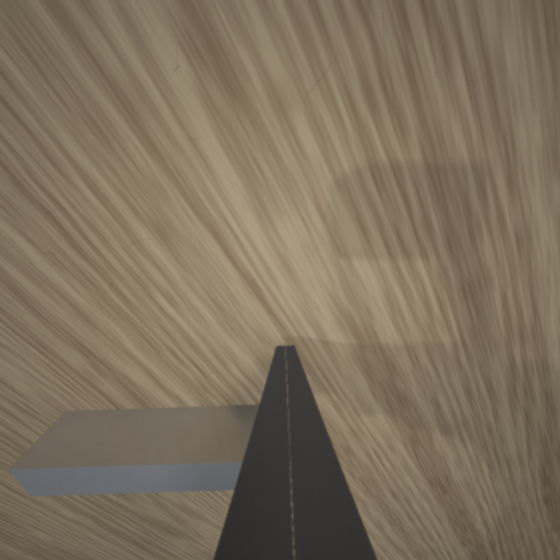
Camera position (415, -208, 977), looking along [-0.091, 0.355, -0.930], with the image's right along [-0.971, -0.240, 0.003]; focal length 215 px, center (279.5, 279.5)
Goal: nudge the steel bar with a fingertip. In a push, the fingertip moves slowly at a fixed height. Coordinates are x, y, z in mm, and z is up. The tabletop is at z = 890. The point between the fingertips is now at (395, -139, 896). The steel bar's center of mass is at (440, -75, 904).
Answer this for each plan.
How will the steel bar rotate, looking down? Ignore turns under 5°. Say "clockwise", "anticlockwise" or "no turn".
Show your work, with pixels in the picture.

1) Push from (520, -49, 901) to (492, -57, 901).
Center of mass: (172, 446)
Path: (24, 449) to (75, 447)
Looking along the push, its line passes 3 mm right of the center of mass.
That leaves almost no lever to turn it.
Answer: no turn
